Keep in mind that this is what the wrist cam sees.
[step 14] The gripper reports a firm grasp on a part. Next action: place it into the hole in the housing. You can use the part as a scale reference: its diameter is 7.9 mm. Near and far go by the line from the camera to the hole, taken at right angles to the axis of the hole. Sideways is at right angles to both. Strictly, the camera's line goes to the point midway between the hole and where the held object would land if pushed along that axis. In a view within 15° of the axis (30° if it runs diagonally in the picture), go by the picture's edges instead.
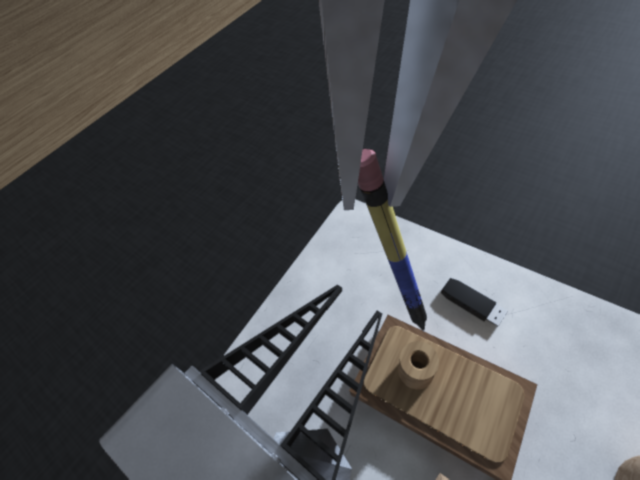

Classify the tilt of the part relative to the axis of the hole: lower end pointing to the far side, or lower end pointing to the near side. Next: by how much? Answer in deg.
near side, 1.8°
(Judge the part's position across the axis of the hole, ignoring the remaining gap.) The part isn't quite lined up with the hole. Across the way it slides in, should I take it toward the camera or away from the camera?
toward
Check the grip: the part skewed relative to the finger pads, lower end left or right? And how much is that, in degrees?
right, 18.5°
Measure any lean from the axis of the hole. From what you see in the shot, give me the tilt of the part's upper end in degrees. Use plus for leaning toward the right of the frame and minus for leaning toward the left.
-14.8°
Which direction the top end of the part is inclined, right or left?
It is inclined to the left.
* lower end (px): (423, 331)
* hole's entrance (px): (419, 359)
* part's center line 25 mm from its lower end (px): (415, 307)
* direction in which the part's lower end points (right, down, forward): [0.36, 0.62, 0.70]
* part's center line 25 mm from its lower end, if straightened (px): (428, 312)
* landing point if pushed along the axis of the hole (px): (418, 352)
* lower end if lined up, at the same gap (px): (425, 339)
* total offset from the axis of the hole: 4.4 mm
